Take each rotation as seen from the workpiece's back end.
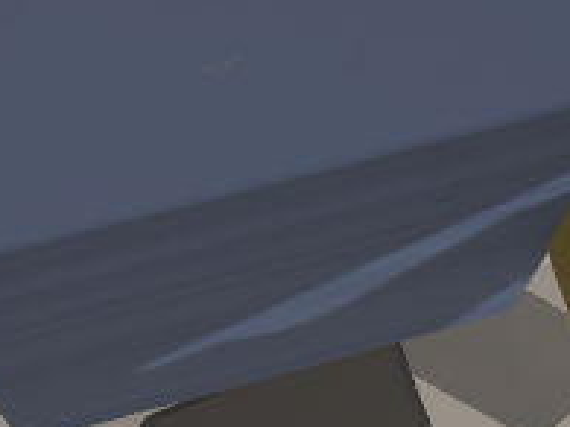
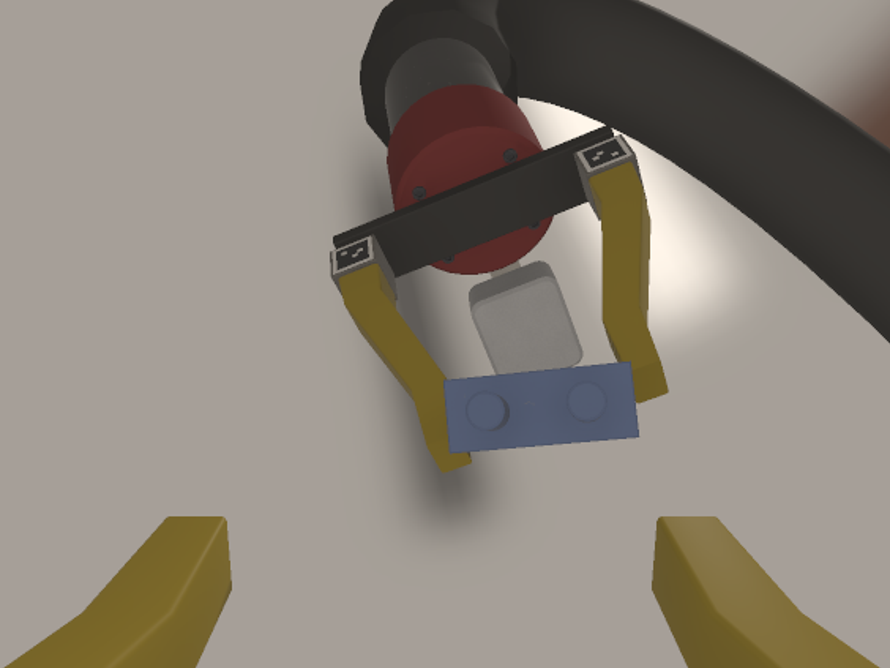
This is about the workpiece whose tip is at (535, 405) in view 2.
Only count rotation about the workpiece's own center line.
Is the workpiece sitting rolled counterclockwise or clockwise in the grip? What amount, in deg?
Counterclockwise, 15°

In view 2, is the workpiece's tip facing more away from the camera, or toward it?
Toward
